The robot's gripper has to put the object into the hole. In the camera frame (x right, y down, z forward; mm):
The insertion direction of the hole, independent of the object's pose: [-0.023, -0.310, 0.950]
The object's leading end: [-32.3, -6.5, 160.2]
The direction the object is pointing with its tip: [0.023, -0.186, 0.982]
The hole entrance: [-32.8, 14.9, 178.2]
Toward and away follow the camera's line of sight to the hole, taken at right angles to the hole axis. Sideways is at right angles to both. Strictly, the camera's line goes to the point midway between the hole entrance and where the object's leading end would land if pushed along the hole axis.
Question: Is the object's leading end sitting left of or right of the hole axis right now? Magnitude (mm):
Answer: Left, 11.6 mm
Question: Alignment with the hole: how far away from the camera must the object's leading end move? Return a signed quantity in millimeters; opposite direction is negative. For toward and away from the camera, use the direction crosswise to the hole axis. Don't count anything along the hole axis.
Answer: 23.2
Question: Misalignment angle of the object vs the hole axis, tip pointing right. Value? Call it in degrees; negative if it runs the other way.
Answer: 6
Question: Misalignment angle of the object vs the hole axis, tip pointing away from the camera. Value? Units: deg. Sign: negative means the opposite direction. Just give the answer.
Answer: 5
